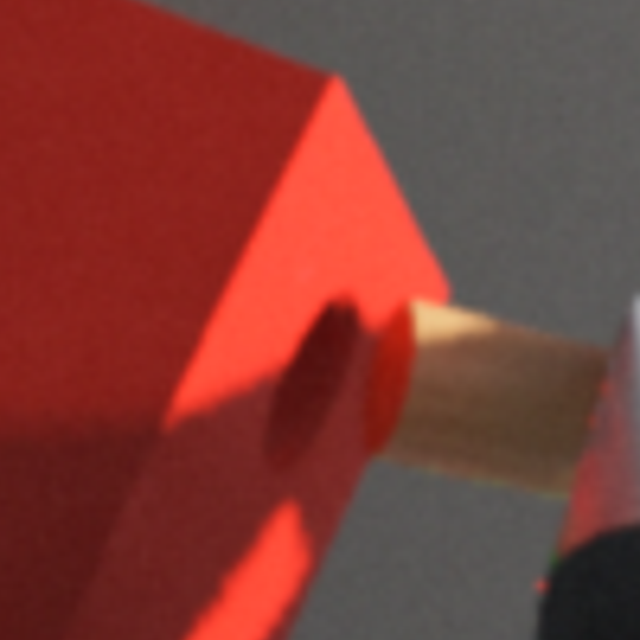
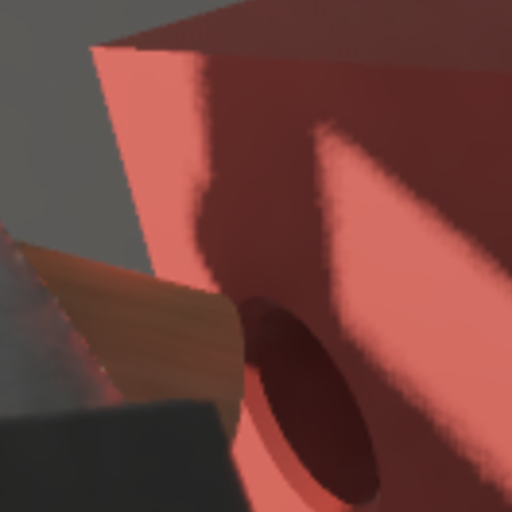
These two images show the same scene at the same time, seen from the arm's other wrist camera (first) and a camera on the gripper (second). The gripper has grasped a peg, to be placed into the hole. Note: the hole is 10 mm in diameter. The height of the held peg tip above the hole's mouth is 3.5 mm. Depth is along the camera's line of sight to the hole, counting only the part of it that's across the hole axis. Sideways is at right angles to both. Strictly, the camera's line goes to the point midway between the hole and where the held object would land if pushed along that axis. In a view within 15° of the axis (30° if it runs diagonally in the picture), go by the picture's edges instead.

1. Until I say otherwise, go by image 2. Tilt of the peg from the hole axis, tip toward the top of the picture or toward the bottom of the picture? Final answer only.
down
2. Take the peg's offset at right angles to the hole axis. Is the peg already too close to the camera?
No
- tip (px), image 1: (388, 378)
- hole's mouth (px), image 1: (312, 382)
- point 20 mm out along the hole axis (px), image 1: (630, 515)
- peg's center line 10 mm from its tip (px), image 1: (543, 414)
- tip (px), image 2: (211, 387)
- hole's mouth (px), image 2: (300, 411)
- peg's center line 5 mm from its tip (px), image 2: (122, 363)
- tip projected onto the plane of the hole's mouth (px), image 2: (265, 367)
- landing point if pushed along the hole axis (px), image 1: (335, 355)
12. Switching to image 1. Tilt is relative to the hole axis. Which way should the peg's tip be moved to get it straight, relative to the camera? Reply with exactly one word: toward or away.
away
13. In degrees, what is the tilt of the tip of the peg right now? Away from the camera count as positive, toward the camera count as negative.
-30°
